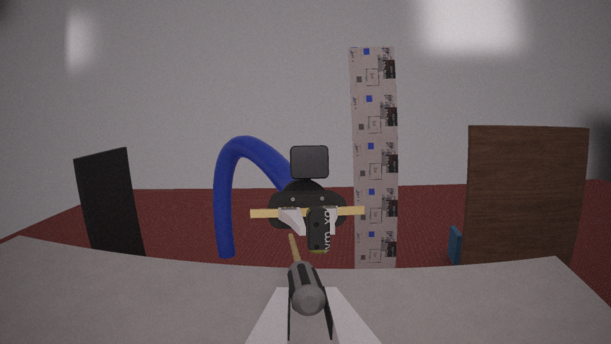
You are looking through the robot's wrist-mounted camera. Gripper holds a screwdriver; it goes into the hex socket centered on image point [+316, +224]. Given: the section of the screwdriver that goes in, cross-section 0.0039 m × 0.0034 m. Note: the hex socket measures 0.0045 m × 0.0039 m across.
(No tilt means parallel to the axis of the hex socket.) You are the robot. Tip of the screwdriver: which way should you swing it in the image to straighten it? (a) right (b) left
a
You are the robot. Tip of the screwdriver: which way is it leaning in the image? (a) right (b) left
b
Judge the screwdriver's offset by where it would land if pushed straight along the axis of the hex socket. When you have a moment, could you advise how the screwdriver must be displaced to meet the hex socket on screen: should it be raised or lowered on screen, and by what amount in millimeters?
Raised, 7 mm
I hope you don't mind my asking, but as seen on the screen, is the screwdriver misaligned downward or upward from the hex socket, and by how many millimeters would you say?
Downward, 7 mm
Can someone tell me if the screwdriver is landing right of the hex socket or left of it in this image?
It's landing left of it.
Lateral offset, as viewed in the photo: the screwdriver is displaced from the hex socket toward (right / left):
Left
